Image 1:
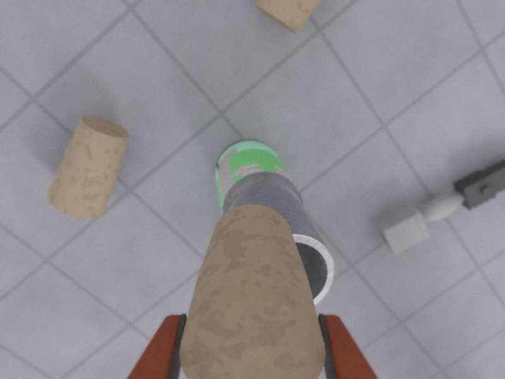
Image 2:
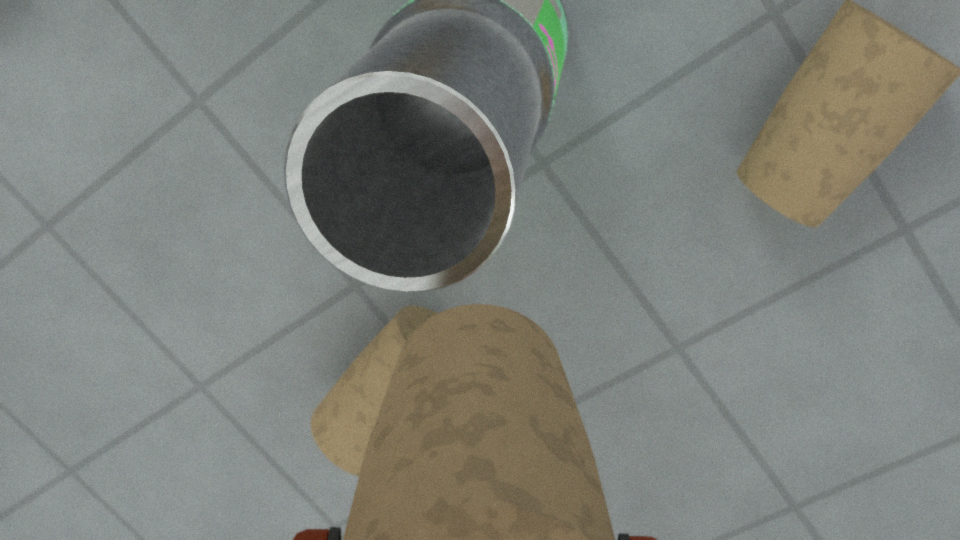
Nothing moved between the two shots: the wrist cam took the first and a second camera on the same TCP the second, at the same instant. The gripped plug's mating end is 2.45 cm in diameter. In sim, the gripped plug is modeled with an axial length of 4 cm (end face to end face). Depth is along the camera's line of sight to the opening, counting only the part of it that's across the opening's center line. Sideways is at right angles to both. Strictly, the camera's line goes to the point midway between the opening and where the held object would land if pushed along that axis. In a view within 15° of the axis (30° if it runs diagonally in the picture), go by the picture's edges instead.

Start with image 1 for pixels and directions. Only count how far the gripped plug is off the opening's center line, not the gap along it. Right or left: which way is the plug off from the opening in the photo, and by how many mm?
Left, 6.1 mm

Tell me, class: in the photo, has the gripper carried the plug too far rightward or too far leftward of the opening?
It has carried it too far leftward.

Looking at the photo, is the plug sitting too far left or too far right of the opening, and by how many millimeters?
Too far left, 6.1 mm

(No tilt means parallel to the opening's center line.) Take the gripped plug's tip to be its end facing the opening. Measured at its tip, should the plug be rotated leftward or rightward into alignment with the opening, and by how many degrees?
Leftward, 8°

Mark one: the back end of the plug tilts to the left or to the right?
left

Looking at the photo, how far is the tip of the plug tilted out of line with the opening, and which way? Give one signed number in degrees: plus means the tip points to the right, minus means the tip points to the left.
8°

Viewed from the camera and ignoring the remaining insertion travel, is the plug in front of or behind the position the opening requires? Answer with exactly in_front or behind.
in_front

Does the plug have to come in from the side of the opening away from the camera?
No

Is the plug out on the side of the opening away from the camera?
No
